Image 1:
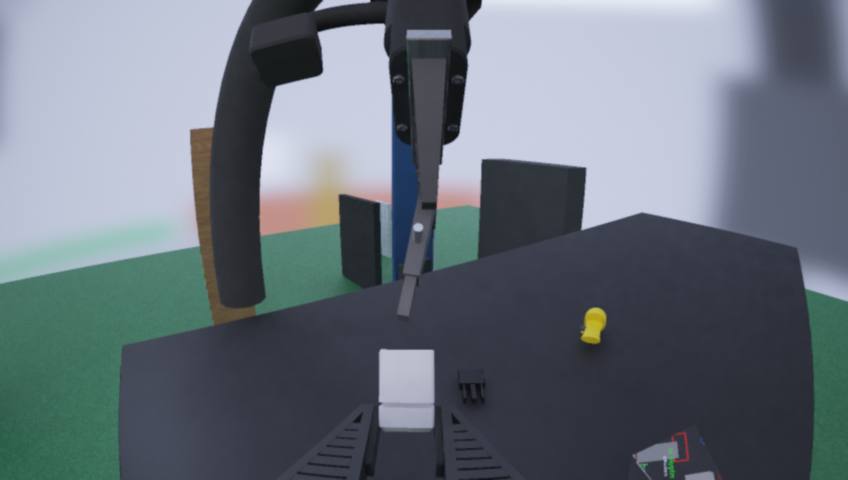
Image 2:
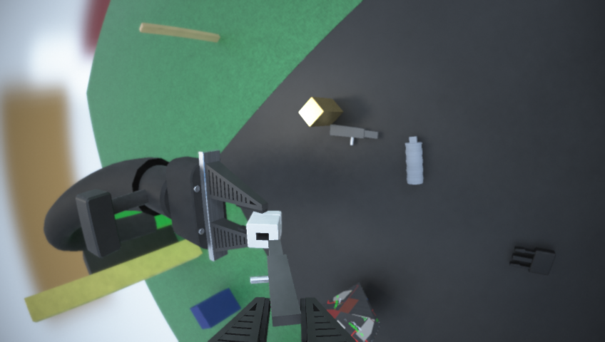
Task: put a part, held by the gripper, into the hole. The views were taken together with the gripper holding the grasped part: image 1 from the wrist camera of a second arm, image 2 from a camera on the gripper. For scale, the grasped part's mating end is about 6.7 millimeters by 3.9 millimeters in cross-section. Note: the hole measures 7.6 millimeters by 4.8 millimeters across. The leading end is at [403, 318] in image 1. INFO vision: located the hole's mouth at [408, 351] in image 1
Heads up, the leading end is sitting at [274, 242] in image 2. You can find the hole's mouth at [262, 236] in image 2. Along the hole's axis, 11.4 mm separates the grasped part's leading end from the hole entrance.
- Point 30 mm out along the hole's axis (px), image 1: [408, 258]
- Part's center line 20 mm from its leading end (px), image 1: [414, 265]
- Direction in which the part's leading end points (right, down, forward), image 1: [-0.17, 0.85, -0.49]
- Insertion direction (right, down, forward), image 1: [0.00, 0.95, -0.32]
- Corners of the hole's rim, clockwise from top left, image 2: [255, 232], [268, 233], [269, 240], [256, 240]
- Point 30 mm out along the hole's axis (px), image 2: [253, 262]
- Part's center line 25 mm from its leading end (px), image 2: [279, 273]
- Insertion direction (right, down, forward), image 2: [0.02, -0.21, 0.98]
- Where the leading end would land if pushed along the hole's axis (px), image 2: [276, 233]
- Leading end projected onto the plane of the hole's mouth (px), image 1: [402, 352]
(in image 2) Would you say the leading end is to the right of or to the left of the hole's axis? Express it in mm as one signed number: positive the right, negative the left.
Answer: 7.3
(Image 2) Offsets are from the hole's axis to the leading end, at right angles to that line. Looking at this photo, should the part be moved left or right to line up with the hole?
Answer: It should be moved left.
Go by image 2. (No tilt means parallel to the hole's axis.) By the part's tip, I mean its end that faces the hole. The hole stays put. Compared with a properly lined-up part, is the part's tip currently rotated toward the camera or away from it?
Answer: The tip is rotated 6° toward the camera.
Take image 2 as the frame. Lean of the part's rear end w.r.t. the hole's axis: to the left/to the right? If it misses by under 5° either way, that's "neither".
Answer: Right
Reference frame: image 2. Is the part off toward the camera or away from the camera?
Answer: toward the camera
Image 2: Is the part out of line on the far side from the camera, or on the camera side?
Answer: On the camera side, 4.4 mm.
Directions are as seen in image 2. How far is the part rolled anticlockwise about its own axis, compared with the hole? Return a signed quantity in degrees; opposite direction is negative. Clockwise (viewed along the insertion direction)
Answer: 0
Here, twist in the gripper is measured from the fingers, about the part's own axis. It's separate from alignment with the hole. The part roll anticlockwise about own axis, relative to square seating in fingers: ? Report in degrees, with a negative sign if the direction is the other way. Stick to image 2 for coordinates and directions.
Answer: -1
